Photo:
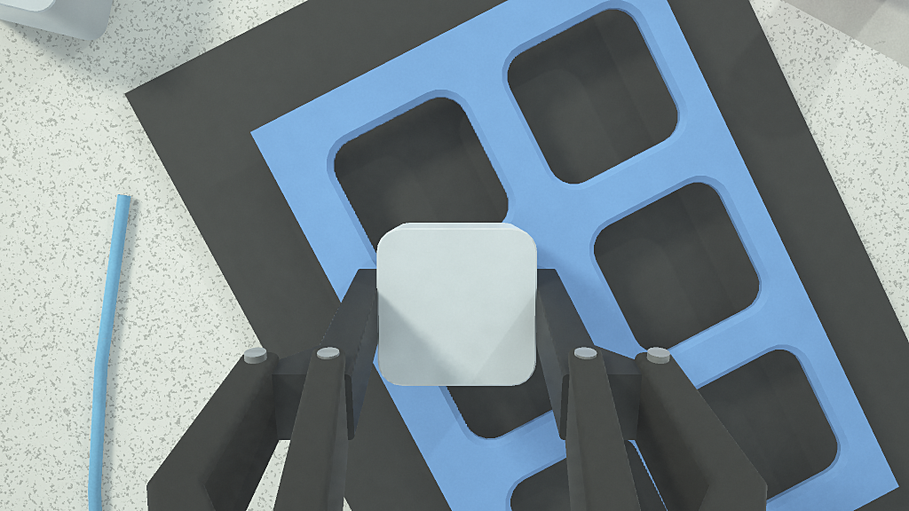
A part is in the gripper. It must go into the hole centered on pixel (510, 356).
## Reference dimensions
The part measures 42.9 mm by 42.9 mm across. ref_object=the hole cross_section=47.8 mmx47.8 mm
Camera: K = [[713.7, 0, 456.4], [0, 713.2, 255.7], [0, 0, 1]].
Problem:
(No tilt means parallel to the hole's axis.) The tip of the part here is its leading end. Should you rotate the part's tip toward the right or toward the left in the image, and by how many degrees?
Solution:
Toward the left, 3°

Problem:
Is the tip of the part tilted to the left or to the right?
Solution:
The tip is tilted to the right.

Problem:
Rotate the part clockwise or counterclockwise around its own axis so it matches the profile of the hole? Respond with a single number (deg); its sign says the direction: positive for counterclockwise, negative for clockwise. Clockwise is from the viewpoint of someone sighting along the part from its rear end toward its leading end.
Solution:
+27

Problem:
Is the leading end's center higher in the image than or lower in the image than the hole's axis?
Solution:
higher

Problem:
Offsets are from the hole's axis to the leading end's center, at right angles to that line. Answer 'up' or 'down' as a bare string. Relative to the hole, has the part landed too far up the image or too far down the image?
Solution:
up

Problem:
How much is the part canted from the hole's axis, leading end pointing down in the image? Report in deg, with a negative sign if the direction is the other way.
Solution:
-2
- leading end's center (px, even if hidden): [456, 290]
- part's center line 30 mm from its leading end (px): [456, 304]
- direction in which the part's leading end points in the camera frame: [0.00, -0.09, 1.00]
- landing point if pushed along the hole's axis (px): [455, 286]
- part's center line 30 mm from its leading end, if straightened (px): [461, 301]
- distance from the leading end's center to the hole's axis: 30 mm
